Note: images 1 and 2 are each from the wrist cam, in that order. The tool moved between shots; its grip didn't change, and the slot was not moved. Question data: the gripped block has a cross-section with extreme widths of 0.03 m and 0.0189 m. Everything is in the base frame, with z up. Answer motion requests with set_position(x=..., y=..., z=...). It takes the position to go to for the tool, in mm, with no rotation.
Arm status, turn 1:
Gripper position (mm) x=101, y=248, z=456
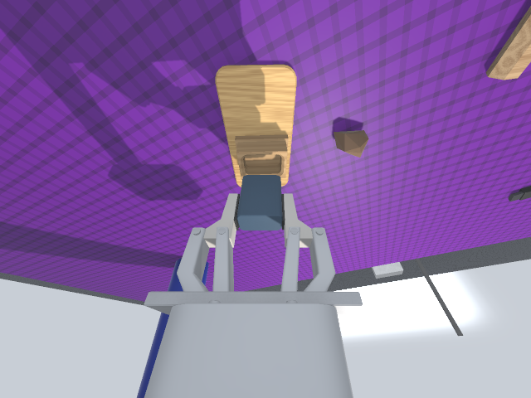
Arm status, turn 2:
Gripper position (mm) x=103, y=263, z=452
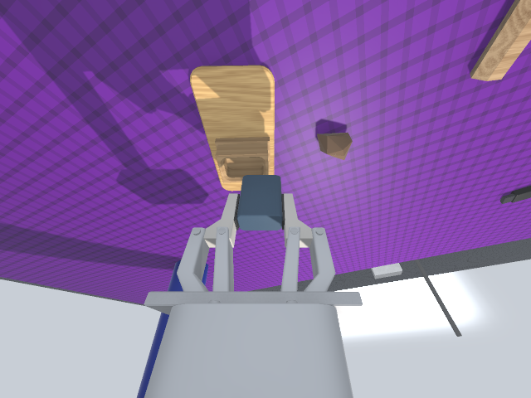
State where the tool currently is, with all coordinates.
x=103, y=263, z=452
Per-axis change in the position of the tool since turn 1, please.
x=2, y=15, z=-4
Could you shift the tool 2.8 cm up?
set_position(x=103, y=263, z=480)
